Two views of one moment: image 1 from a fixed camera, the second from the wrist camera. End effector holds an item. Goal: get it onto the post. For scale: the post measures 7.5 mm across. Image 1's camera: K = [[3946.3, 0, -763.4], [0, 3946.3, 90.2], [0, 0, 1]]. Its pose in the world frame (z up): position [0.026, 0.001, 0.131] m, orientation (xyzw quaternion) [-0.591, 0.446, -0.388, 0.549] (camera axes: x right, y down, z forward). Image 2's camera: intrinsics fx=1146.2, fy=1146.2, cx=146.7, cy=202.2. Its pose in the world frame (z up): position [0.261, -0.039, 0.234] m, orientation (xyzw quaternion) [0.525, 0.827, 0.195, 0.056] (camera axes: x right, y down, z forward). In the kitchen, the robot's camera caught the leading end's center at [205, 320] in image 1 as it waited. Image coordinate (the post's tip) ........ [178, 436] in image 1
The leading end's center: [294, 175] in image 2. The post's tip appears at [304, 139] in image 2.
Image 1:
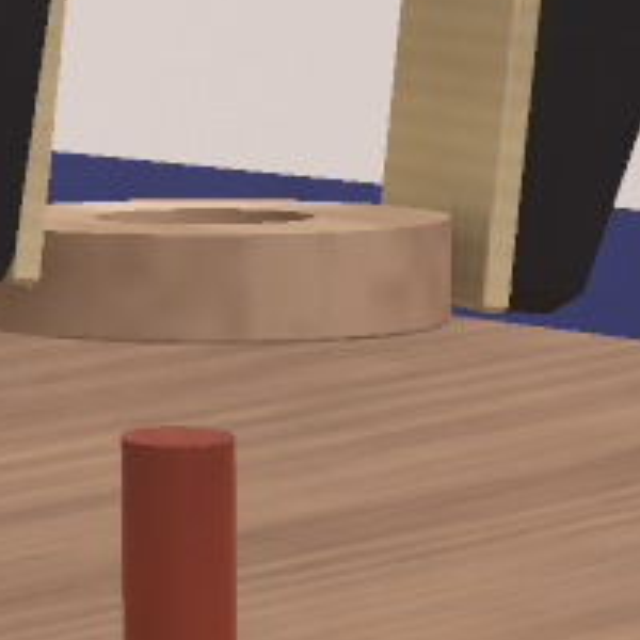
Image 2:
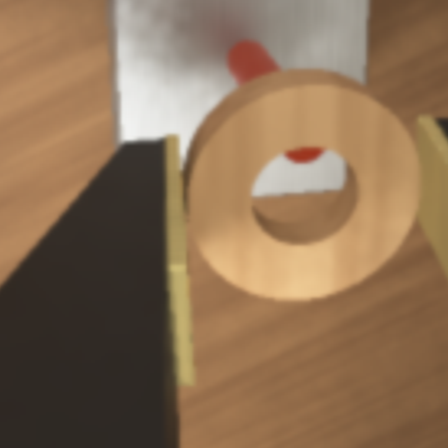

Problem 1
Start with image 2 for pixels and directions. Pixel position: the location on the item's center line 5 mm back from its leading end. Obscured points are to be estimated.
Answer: [301, 190]
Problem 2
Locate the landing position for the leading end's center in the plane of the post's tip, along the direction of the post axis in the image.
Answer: [282, 157]
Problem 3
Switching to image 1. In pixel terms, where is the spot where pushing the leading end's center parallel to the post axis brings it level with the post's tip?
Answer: [206, 426]
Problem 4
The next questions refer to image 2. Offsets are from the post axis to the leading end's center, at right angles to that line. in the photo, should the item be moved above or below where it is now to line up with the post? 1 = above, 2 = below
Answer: 1
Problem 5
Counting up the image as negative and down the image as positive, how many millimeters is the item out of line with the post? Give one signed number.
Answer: +2.7 mm
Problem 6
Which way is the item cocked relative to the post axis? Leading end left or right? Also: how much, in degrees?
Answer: 1° right
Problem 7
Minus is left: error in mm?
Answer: -3.1 mm
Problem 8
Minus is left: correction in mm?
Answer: 3.1 mm
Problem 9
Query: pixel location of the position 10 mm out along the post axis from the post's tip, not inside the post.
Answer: [322, 163]
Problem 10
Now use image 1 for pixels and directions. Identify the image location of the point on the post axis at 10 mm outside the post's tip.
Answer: [176, 287]
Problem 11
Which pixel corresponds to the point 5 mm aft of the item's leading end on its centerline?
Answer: [204, 246]
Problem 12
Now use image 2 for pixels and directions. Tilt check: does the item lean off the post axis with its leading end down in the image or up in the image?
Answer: up
